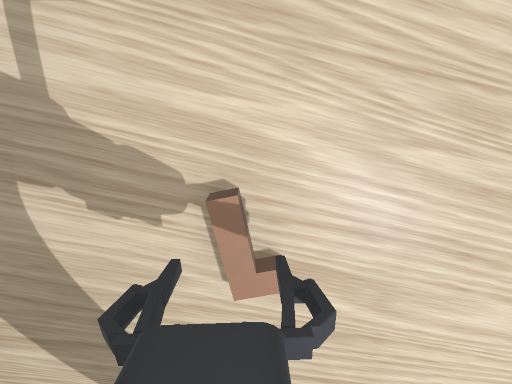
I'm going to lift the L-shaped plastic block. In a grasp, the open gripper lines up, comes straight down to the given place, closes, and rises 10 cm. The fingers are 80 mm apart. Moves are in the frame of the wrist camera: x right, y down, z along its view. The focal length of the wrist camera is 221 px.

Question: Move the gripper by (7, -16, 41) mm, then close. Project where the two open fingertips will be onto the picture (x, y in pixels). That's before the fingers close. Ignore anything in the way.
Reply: (201, 236) and (278, 234)

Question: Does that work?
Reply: Yes

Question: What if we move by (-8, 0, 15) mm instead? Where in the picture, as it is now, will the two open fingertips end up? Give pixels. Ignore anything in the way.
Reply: (178, 260) and (265, 257)

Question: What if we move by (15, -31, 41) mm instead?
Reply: (209, 222) and (286, 220)

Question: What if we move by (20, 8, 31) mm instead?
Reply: (212, 263) and (292, 260)
